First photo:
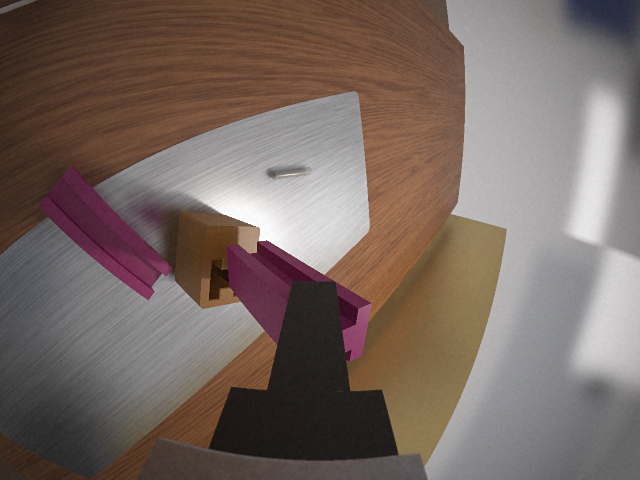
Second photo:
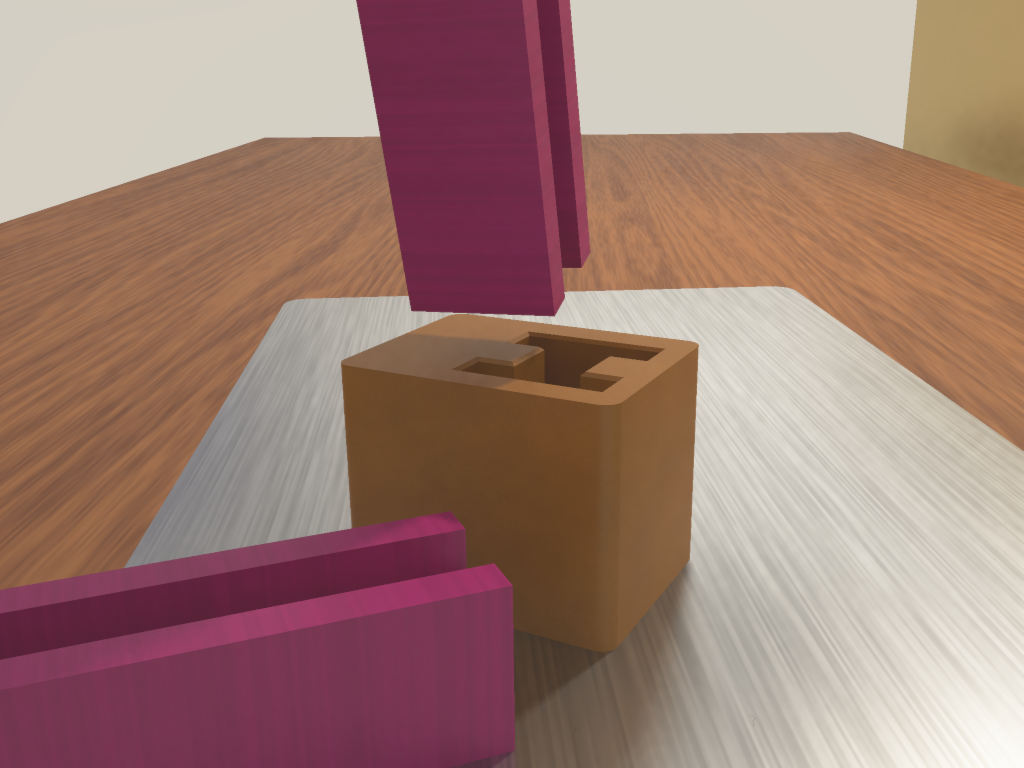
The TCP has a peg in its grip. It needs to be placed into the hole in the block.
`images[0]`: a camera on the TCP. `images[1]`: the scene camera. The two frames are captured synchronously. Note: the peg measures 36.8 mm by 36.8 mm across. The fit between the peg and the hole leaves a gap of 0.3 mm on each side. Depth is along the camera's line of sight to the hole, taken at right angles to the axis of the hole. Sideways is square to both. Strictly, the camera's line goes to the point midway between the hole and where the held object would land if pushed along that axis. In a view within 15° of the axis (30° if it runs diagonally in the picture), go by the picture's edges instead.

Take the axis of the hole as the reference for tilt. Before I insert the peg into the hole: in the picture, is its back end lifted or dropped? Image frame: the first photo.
Dropped
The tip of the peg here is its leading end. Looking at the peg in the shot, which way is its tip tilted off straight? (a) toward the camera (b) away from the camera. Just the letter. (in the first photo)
b
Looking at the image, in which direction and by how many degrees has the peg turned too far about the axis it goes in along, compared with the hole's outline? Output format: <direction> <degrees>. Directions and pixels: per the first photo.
counterclockwise 11
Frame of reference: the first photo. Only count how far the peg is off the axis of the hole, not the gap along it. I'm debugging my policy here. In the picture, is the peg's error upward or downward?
Upward
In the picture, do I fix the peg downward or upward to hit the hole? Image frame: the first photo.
Fix it downward in the picture.
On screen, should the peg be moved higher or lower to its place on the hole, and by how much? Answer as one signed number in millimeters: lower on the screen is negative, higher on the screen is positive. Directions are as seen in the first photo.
-21 mm
